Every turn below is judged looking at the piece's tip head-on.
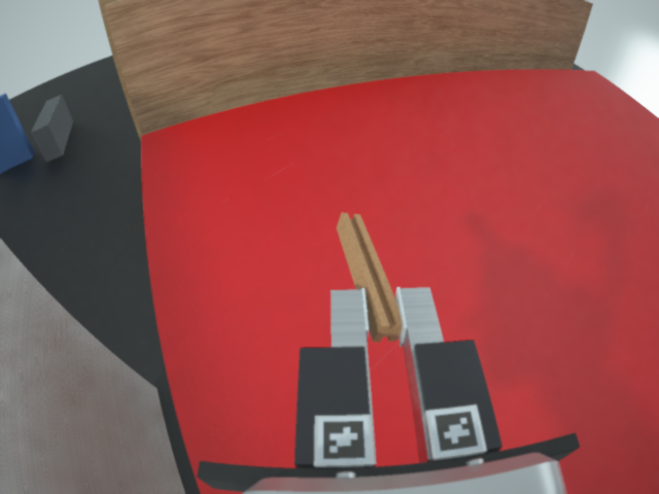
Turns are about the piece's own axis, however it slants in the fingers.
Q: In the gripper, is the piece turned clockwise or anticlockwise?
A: anticlockwise
